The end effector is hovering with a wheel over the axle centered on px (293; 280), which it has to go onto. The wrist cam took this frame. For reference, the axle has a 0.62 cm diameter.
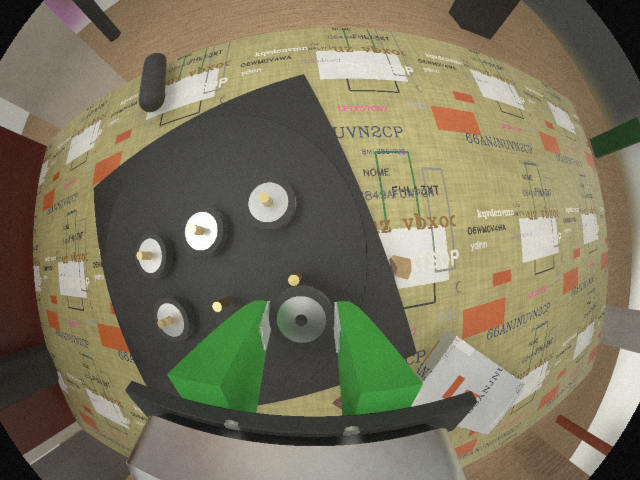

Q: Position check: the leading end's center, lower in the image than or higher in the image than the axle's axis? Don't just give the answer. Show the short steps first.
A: Leading end at (302,315), axle at (293,280)
Gap along the axis ≈ 1.4 mm
Pushed straight on, it lands at (303,314)
Its miss has a component of 34.3 px down in the image
Scale that way ≈ 1.75 px/mm
Offset = 34.3 / 1.75 = 19.6 mm
Final answer: Lower
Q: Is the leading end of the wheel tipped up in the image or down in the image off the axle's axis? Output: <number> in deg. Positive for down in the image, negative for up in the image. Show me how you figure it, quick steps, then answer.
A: Leading end at (302,315)
10 mm back along its center line: (301,320)
If it were straight, that would be at (301,320)
The difference has a component of 0.0 px down in the image
At about 1.83 px/mm, that's 0.0 / 1.83 = 0.0 mm
Its tail end leans asin(0.0 / 10) = 0° that way
Final answer: 0
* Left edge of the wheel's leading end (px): (272,314)
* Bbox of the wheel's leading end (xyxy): [272, 285, 333, 343]
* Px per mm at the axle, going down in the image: 1.8
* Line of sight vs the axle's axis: 9°
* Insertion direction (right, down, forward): [0.01, 0.05, 1.00]
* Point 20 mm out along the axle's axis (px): (289,285)
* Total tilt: 2°
